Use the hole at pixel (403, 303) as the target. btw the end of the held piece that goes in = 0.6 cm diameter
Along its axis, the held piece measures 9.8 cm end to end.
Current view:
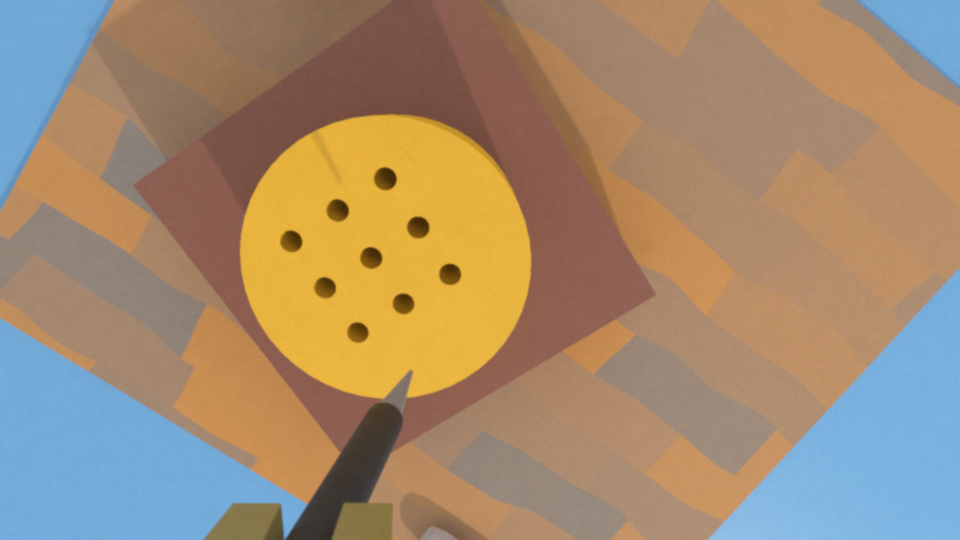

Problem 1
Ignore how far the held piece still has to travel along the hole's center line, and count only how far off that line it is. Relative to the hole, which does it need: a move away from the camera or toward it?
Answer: toward
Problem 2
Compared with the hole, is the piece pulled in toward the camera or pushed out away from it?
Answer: Pushed out
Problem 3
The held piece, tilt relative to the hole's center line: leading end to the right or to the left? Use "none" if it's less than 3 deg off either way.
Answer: right
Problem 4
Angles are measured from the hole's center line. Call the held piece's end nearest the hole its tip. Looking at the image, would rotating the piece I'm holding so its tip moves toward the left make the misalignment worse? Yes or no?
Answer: No
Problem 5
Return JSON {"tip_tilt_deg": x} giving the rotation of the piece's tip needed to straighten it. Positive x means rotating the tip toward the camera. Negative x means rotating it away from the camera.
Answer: {"tip_tilt_deg": 5}
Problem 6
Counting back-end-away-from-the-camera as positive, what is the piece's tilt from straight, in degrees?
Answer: -5 degrees
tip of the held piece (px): (410, 372)
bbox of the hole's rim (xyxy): [392, 293, 414, 314]
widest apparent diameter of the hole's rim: 22 px
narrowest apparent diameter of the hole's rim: 21 px
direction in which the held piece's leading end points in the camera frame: [0.05, -0.13, 0.99]
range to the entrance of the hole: 18.8 cm
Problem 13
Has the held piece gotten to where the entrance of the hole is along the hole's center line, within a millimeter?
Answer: no
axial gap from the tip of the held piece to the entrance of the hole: 2.75 cm
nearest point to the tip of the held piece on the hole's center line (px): (390, 336)
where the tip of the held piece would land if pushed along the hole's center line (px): (420, 334)
